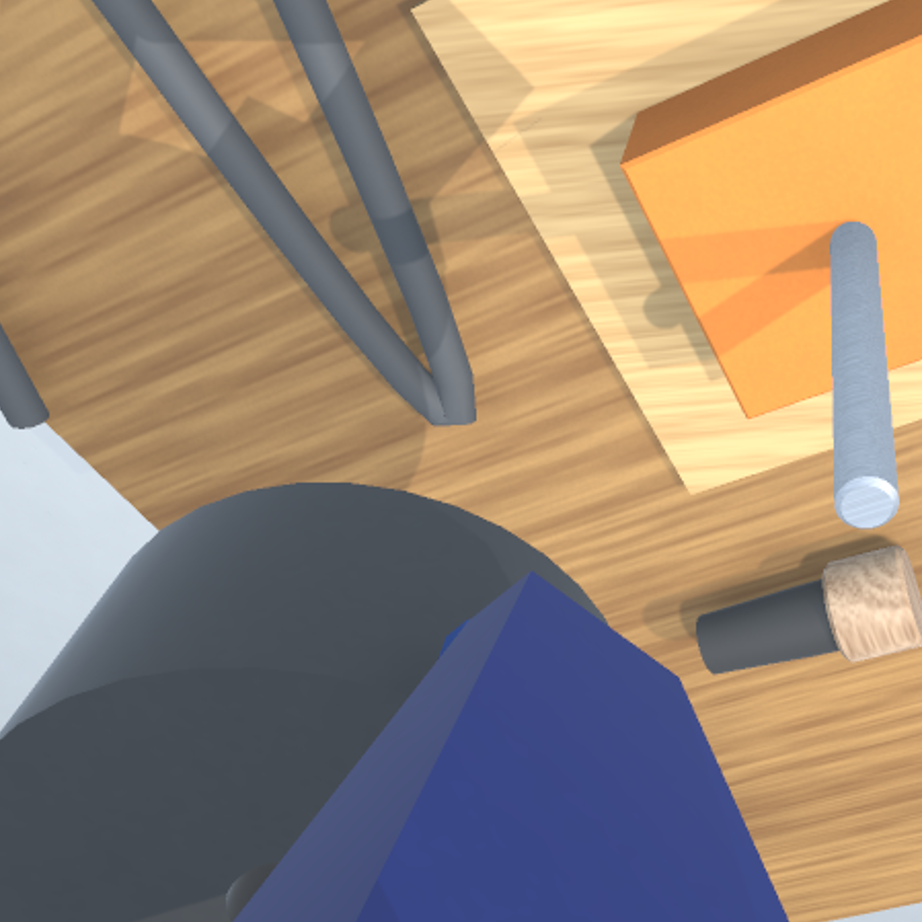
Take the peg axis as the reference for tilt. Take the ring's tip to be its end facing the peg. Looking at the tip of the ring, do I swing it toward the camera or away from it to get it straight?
Toward
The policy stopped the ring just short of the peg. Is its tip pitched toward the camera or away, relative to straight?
Its tip is pitched away from the camera.
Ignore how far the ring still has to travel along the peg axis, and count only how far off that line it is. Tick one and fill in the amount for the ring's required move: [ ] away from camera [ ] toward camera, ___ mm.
Away from camera, 8.4 mm
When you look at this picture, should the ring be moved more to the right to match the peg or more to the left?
right
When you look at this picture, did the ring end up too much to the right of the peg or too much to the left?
left
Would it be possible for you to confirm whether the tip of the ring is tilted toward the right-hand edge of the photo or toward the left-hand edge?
It is tilted toward the left-hand edge.
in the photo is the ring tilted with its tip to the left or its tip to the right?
left
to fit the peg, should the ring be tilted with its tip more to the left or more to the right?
right
